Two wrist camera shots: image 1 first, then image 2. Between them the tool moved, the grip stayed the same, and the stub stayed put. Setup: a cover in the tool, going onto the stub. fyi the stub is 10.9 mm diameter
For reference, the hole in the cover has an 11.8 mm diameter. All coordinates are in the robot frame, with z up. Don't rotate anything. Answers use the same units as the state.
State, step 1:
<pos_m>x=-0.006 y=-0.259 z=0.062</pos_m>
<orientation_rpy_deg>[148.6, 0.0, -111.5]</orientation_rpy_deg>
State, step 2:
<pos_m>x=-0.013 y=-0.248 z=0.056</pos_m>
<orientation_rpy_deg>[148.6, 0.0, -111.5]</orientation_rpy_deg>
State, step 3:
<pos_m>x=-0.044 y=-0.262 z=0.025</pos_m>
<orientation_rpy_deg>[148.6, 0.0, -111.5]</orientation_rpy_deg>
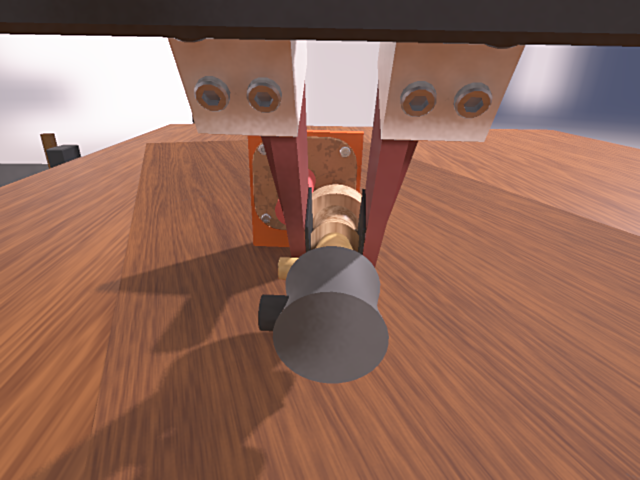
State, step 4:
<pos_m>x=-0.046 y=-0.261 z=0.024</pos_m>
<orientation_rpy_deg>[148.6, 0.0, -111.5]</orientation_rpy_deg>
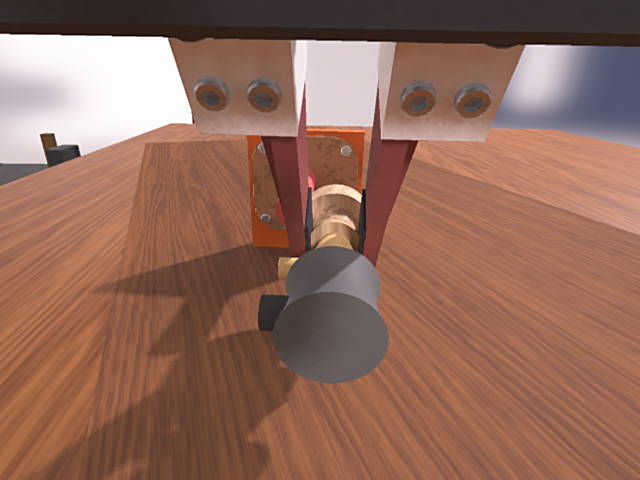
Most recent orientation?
[148.6, 0.0, -111.5]
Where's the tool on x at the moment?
-0.046
